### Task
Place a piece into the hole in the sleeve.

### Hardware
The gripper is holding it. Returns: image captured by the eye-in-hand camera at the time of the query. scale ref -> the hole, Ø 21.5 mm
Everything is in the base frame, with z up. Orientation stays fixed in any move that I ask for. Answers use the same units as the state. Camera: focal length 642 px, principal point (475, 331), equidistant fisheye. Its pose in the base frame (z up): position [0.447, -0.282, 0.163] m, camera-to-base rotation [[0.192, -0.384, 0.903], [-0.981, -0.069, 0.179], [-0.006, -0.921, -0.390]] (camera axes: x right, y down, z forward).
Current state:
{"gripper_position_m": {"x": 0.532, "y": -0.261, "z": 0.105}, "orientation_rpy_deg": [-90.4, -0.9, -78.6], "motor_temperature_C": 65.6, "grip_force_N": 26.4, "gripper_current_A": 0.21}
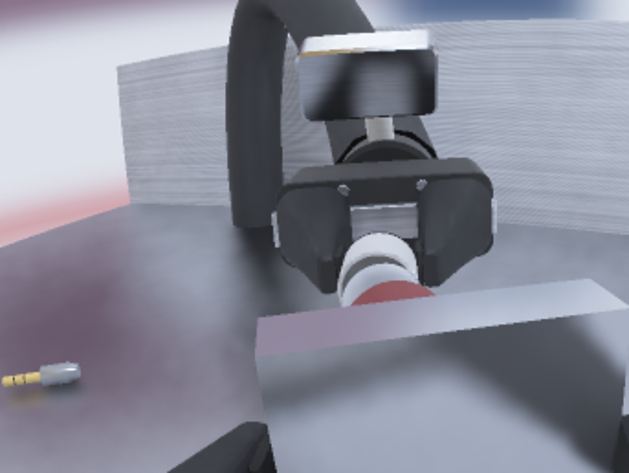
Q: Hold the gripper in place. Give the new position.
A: {"x": 0.532, "y": -0.261, "z": 0.105}
